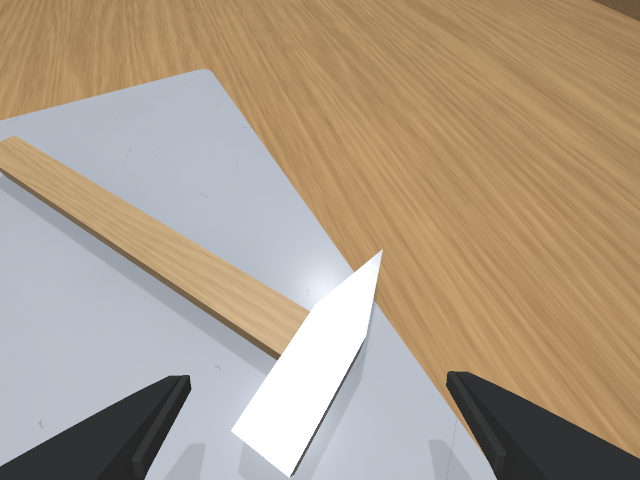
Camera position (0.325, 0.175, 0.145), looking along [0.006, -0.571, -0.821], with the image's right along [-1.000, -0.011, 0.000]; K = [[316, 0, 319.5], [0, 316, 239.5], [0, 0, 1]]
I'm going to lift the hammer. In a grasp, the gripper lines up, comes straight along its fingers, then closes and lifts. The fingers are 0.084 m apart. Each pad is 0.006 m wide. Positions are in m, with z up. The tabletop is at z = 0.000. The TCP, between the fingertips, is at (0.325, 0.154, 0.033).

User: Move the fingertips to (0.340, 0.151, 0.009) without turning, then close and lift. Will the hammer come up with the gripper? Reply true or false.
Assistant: true

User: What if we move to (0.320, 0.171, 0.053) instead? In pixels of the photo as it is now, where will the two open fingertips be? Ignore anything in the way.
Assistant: (165, 442) and (507, 436)

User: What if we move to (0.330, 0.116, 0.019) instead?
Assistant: (211, 294) and (405, 292)

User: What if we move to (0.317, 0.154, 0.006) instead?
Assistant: (233, 395) and (444, 392)

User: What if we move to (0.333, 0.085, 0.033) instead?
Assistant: (210, 218) and (395, 216)

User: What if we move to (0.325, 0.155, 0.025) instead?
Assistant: (197, 390) and (439, 387)

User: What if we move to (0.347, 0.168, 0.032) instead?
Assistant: (109, 430) and (383, 425)

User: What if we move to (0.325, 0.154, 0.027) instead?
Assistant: (197, 385) and (440, 381)
